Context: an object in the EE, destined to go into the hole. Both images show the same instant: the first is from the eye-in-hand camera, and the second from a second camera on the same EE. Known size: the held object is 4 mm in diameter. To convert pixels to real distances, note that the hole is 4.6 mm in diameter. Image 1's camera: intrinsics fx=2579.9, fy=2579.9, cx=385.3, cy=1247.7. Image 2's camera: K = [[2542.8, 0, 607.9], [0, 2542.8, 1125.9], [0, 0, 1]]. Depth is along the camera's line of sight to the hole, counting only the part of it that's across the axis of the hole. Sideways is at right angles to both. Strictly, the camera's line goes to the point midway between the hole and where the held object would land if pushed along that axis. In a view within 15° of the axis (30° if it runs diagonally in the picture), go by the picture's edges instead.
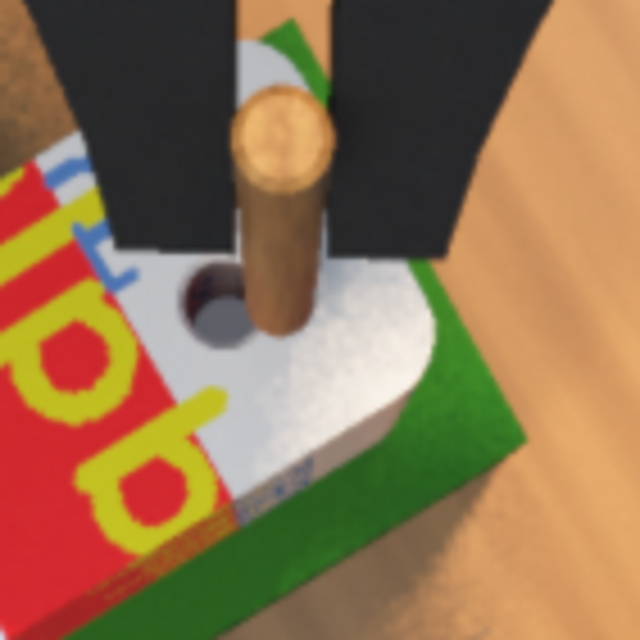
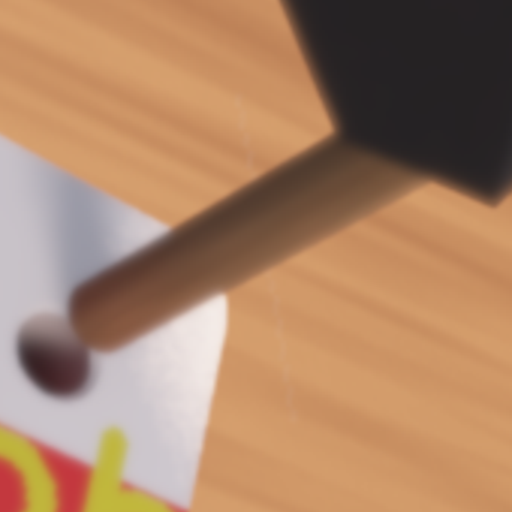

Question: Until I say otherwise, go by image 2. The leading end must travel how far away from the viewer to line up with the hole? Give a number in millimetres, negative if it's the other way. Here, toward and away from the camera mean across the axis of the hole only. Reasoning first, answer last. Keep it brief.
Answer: Leading end at (95, 319), hole at (57, 352)
Gap along the axis ≈ 0.1 mm
Pushed straight in, it lands at (94, 320)
Its miss has a component of 47.8 px away from the viewer
Scale that way ≈ 14.8 px/mm
Offset = 47.8 / 14.8 = 3.2 mm
Answer: -3.2
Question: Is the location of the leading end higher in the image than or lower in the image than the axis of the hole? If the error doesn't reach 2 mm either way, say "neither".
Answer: neither
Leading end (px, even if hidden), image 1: (280, 301)
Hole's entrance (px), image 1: (223, 301)
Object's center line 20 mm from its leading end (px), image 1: (280, 250)
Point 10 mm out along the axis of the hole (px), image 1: (220, 277)
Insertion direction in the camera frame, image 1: [-0.04, -0.23, 0.97]
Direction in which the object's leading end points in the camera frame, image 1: [-0.04, -0.23, 0.97]
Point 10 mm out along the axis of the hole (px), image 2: (151, 299)
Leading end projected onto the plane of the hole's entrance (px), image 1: (280, 302)
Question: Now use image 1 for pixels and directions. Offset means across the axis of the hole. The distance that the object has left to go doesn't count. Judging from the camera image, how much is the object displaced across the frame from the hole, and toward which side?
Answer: 3.3 mm toward the right
